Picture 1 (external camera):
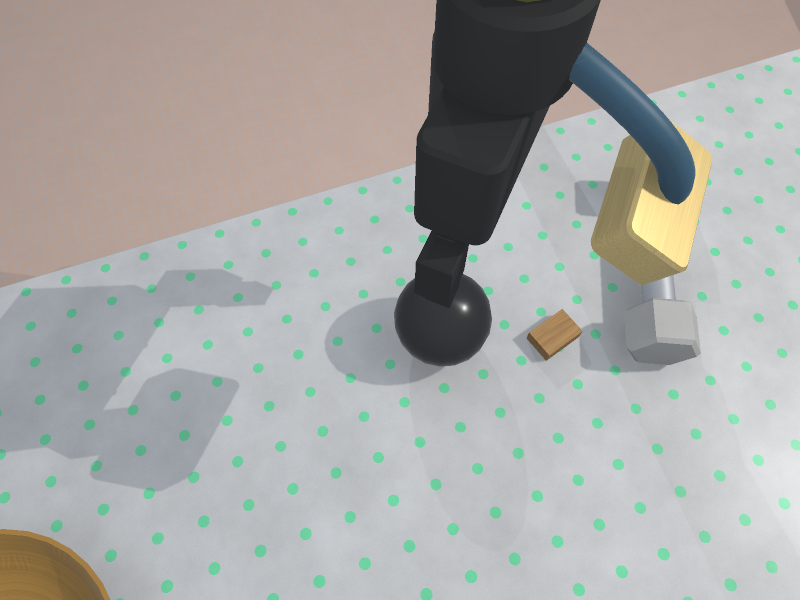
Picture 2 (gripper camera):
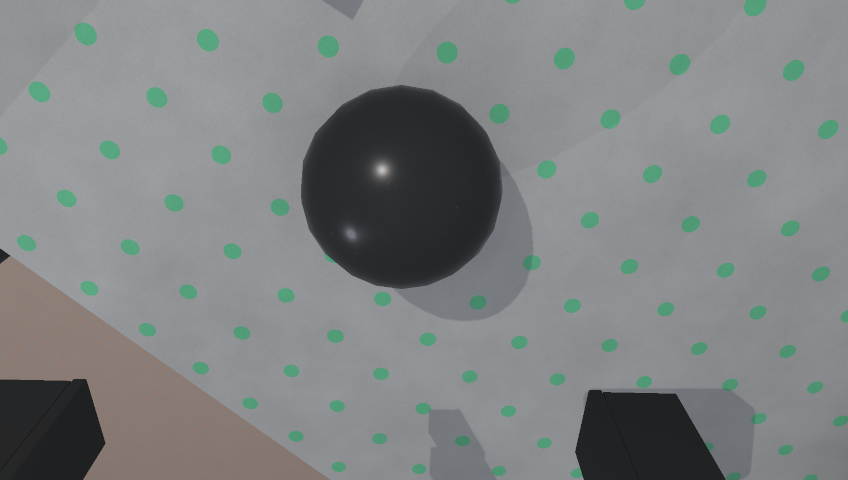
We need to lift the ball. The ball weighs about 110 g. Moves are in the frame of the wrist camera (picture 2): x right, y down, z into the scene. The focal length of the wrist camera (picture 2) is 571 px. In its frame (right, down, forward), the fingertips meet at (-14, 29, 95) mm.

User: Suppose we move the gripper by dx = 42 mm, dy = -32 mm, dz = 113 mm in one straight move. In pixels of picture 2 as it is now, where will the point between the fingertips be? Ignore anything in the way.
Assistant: (501, 233)

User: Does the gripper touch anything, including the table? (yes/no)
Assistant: yes

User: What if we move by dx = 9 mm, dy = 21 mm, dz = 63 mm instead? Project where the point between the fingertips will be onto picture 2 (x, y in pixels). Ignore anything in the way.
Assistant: (406, 422)

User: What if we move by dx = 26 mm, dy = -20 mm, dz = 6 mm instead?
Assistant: (494, 290)
